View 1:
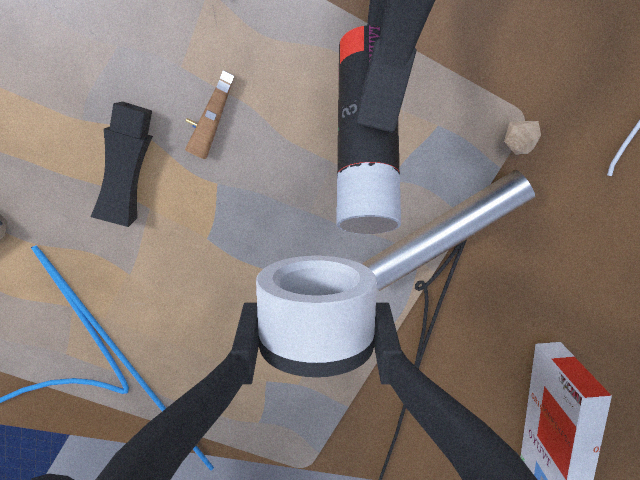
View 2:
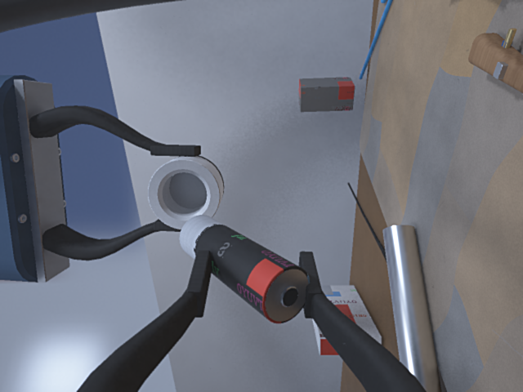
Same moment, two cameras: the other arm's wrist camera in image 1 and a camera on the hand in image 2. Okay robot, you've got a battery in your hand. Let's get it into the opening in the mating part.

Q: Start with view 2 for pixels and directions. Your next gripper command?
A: Swing the battery's tail end 34° to the left, pivoting on its tip. Shift the battery 9.5 mm to the left and 17.2 mm toward the top of the picture. Then slide it straight in.
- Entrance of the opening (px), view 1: x=316, y=276
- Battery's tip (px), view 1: x=368, y=225
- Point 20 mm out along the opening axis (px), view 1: x=316, y=215
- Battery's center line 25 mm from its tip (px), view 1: x=368, y=156
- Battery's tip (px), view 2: x=199, y=235
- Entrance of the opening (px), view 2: x=183, y=195
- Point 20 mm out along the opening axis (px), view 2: x=175, y=204
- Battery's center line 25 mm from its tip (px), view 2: x=223, y=251
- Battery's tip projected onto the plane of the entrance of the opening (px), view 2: x=203, y=226
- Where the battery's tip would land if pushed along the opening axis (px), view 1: x=367, y=264
